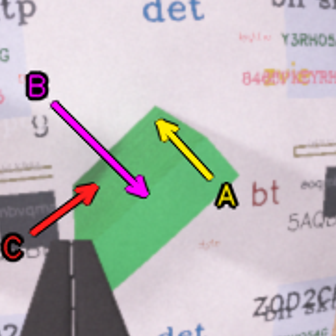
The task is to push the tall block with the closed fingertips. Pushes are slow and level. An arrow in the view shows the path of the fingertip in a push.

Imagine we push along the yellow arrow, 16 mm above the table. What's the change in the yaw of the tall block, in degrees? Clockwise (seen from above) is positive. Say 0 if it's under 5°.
-17
